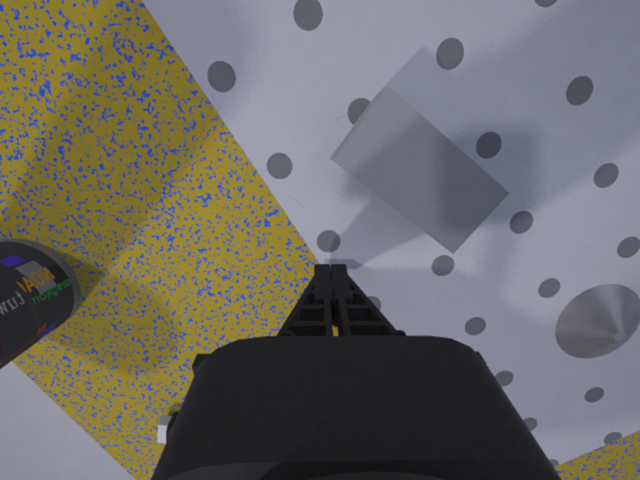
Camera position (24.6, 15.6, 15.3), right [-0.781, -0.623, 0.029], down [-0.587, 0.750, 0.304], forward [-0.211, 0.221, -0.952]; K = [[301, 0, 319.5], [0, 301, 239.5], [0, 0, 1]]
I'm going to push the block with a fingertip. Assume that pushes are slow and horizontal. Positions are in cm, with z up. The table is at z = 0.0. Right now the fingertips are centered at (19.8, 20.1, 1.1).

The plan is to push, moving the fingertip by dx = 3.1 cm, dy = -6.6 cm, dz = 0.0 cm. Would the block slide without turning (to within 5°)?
No

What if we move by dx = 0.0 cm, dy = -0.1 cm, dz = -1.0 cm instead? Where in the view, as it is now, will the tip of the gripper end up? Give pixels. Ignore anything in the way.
(329, 267)

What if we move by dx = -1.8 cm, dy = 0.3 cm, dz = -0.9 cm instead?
(350, 291)

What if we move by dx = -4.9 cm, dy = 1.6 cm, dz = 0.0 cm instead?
(379, 346)
